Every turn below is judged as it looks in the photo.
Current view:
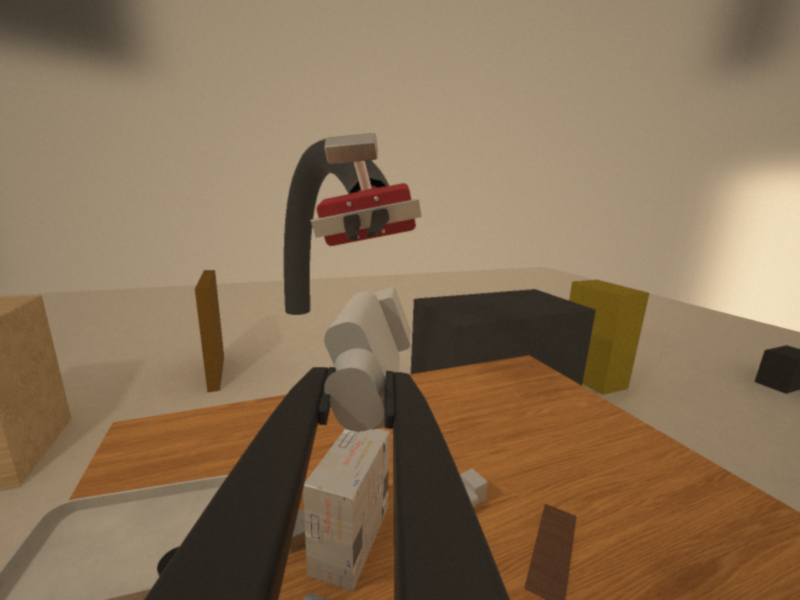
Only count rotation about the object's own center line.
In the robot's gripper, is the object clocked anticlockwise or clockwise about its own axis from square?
Anticlockwise

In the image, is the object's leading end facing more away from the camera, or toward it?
Away

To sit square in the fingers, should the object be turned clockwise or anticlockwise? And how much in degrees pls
25.0 degrees clockwise
